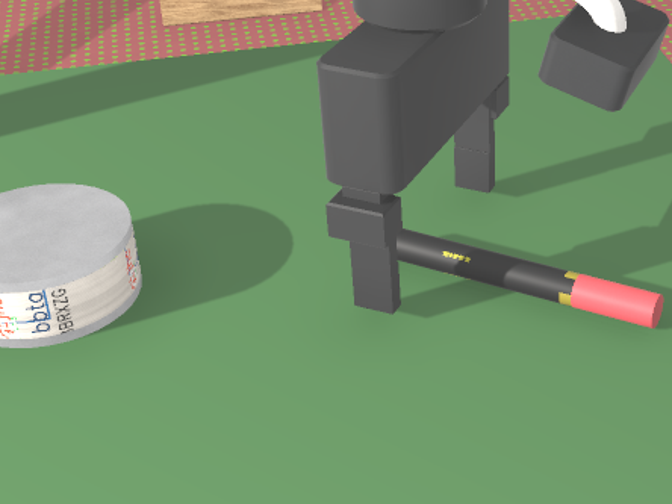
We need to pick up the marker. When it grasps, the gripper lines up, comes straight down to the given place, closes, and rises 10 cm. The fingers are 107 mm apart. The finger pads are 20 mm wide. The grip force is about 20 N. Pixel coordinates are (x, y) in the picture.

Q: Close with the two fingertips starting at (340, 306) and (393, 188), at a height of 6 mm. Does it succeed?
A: No.
